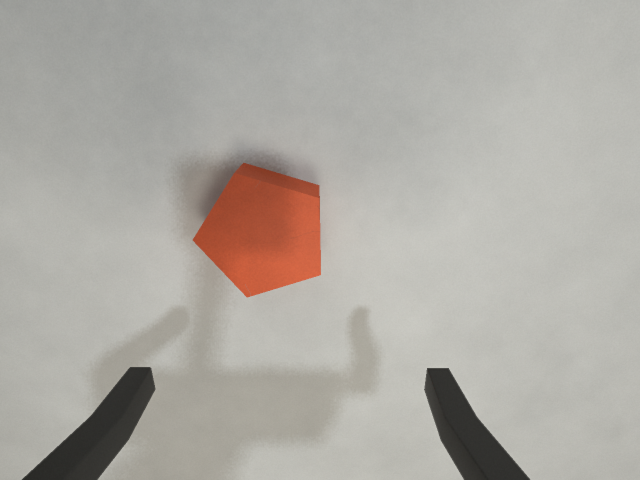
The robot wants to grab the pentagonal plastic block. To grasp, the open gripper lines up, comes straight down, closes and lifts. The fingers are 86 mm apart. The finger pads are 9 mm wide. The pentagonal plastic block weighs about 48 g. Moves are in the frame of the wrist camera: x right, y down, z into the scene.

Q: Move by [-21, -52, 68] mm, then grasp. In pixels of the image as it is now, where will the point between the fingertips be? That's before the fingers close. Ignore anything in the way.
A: [256, 223]

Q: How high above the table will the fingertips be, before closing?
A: 7 mm

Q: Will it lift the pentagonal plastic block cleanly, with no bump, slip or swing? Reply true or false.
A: true

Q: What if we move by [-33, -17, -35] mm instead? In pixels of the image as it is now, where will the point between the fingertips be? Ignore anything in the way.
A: [132, 359]

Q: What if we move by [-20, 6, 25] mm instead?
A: [242, 371]

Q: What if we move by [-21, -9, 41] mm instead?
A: [246, 323]

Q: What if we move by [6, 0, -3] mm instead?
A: [308, 382]

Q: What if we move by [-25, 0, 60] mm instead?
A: [246, 334]

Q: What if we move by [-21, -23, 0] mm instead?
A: [222, 306]
